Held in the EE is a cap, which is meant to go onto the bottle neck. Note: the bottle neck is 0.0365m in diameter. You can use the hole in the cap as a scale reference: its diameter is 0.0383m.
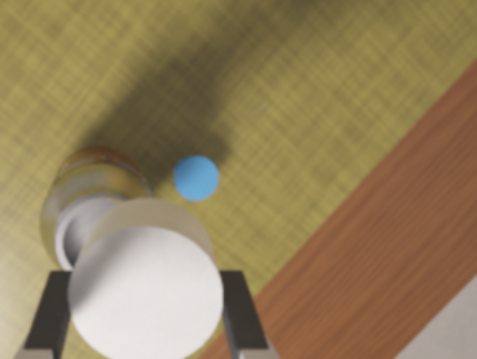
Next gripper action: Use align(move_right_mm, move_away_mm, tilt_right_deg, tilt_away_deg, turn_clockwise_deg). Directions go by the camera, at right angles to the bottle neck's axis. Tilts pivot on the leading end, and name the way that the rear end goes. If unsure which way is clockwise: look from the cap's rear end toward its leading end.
align(-15.1, 0.0, 8, -2, 0)
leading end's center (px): (148, 260)
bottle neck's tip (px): (101, 244)
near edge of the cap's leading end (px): (137, 198)
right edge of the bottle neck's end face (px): (146, 236)
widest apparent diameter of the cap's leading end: 129 px
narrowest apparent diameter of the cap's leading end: 119 px
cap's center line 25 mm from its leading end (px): (145, 293)
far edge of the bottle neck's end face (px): (110, 286)
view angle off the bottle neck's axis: 17°
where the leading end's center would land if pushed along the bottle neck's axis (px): (140, 237)
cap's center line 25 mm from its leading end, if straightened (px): (157, 288)
